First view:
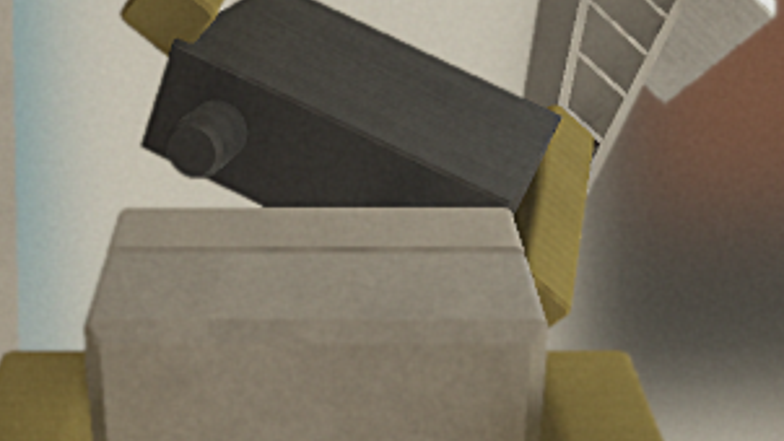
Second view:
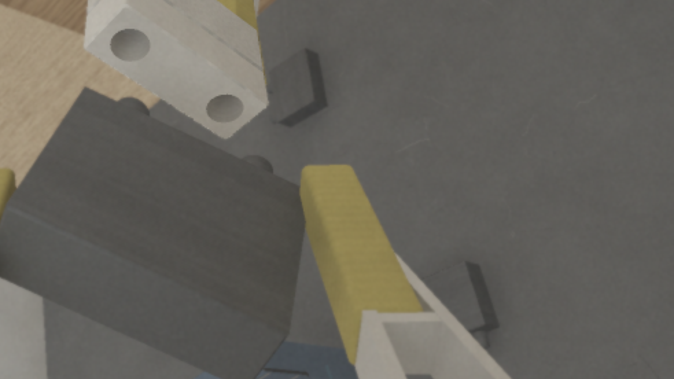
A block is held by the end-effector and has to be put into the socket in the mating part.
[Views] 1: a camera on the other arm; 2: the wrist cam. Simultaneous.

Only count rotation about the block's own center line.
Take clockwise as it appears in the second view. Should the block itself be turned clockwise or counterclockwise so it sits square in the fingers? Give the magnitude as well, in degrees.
21.4 degrees counterclockwise

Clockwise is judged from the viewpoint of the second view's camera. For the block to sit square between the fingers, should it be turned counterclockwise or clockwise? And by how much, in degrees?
21.4 degrees counterclockwise
